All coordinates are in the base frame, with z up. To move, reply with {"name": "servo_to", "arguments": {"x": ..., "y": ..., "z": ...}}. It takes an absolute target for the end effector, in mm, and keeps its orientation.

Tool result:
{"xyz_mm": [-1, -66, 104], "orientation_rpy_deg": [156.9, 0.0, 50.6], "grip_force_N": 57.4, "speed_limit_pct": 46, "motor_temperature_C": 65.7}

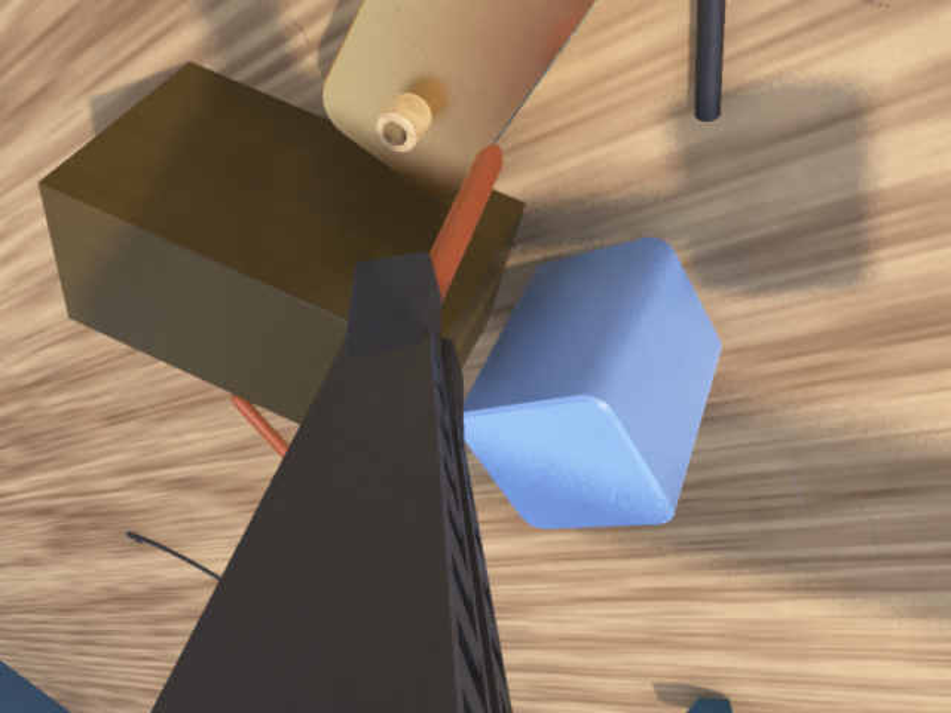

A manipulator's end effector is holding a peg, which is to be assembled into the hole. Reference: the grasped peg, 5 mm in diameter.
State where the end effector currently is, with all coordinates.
[-1, -66, 104]
